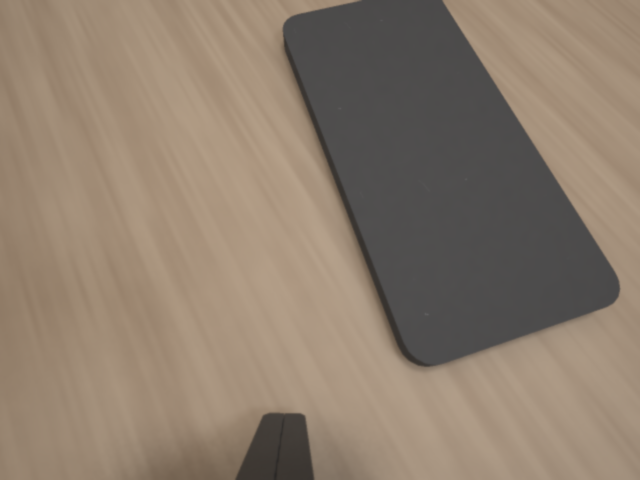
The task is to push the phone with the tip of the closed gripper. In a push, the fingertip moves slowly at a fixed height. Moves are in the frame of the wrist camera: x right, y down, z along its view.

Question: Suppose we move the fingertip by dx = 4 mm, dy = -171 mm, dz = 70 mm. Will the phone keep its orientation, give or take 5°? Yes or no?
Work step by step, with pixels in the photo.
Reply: The push goes from (284, 417) to (306, 1).
In the photo, it goes mostly up.
The center of mass is at (422, 143).
The push's line passes left of the center of mass.
Pushing up, left of the center of mass, turns it clockwise.
Answer: No

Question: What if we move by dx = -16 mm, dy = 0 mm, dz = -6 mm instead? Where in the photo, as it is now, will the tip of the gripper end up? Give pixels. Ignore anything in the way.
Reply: (227, 426)

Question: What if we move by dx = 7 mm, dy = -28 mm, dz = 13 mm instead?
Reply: (308, 318)
